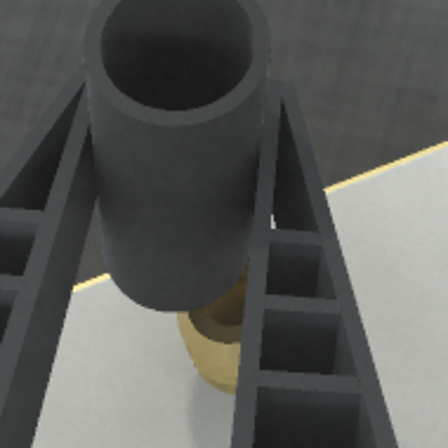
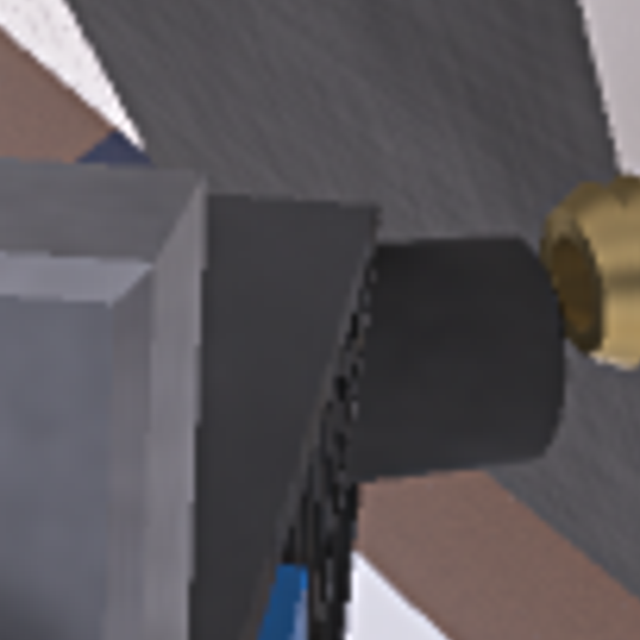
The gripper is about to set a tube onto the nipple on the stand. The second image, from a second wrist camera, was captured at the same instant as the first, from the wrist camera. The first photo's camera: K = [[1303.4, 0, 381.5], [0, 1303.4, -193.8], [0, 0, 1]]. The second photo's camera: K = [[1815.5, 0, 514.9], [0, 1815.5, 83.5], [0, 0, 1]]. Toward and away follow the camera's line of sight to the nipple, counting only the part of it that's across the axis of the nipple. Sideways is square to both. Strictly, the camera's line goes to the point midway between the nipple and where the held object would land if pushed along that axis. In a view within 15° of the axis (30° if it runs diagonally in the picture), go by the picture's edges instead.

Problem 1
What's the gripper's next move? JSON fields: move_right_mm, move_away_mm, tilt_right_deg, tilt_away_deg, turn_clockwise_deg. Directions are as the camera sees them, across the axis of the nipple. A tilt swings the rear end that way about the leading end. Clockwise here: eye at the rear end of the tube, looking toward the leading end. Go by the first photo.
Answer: {"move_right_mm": 4.4, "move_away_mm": -9.2, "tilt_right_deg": -8, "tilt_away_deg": 4, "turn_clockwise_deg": 0}

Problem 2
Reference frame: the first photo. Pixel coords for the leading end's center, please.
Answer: (177, 240)

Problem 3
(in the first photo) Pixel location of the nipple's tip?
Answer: (233, 296)

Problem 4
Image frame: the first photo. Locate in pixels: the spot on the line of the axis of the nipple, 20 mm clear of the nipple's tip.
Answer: (211, 229)

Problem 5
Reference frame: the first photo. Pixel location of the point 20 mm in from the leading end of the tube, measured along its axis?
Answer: (178, 170)

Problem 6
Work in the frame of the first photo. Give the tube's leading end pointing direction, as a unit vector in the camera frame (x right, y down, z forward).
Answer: [-0.12, 0.67, 0.73]

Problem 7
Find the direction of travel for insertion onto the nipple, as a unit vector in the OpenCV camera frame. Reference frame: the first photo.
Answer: [0.05, 0.68, 0.73]

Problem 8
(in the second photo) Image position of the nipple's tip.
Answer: (572, 282)

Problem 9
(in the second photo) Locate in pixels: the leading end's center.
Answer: (518, 347)

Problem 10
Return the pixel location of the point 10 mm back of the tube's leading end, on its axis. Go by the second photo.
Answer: (410, 357)

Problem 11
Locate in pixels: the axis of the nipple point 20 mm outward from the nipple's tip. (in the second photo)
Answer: (345, 338)

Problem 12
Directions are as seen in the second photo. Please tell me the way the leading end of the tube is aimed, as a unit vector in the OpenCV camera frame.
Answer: [0.91, -0.02, 0.41]

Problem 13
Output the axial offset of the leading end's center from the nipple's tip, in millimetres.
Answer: 2.7

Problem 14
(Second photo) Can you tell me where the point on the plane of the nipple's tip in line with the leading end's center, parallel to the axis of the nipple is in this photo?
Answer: (545, 340)

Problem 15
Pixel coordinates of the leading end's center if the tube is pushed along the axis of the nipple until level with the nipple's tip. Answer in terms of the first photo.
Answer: (181, 248)

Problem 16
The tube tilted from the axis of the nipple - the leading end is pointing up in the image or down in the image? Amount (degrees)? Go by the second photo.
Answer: 8° down

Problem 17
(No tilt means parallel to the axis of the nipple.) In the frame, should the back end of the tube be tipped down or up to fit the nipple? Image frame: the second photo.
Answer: down

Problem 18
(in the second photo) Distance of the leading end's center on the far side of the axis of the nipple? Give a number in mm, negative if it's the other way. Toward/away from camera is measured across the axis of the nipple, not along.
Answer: 9.2

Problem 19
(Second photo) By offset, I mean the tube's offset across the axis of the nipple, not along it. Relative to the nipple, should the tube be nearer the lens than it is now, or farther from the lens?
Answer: Nearer
